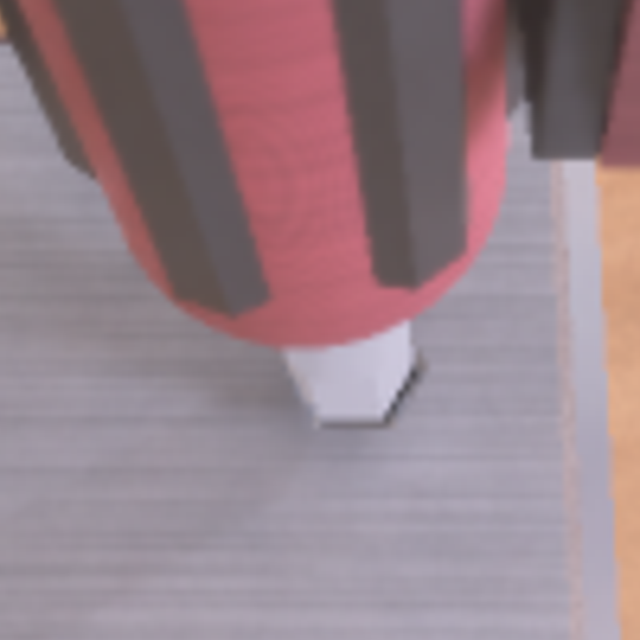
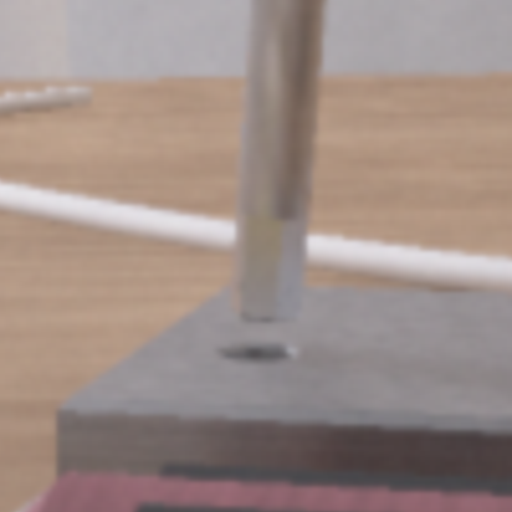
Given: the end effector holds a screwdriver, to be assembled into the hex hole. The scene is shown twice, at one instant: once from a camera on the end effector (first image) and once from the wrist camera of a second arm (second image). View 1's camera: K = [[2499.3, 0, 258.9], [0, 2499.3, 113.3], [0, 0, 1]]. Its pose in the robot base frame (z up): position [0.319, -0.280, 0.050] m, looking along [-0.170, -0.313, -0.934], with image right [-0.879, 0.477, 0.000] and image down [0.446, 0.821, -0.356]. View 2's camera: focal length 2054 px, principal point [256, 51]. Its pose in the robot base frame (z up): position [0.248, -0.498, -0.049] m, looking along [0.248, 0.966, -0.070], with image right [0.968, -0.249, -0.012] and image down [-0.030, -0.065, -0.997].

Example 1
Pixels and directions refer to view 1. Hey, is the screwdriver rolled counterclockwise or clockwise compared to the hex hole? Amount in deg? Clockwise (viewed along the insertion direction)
0°
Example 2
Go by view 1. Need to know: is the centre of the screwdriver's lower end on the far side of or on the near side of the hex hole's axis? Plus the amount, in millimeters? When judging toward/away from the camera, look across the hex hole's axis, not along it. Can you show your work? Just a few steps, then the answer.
View 1: tip at [350, 368], hex hole at [355, 367]
View 2: tip at [265, 315], hex hole at [258, 351]
Let g be the gap along the axis, d the offset away from view 1's camera, and s the offset to the right in view 1
s ≈ -0.3 mm
In view 1 it looks -0.1 mm out along the axis: 0.26 g + 0.96 d = -0.1
In view 2 it looks 3.5 mm out along the axis: 0.98 g - 0.2 d + 0.08 s = 3.5
Solving: g = 3.4 mm, d = -1.0 mm
So: Near side, 1.0 mm
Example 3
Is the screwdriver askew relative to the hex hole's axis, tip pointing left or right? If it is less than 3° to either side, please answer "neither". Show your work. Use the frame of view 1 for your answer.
Tip at [350, 368]
50 mm back along its center line: [279, 24]
If it were straight, that would be at [395, 27]
The difference has a component of 115.9 px left
At about 26.1 px/mm, that's 115.9 / 26.1 = 4.4 mm
Its upper end leans asin(4.4 / 50) = 5° that way, so its tip points right
So: Right
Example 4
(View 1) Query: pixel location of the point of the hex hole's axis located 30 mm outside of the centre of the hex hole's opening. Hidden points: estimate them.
[378, 201]
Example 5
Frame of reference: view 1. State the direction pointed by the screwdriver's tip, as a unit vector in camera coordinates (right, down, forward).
[0.09, 0.36, 0.93]
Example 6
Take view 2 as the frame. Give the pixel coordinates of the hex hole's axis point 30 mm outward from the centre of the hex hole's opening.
[255, 38]
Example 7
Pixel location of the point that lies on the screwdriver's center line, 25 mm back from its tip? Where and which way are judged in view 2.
[284, 56]
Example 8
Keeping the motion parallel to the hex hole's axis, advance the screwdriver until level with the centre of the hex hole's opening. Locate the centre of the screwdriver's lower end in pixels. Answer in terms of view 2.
[265, 349]
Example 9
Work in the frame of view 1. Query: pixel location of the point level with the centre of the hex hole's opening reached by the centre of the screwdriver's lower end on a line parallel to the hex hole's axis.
[348, 383]
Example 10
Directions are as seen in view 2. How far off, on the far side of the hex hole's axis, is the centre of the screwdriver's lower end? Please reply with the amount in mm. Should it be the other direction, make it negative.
0.8
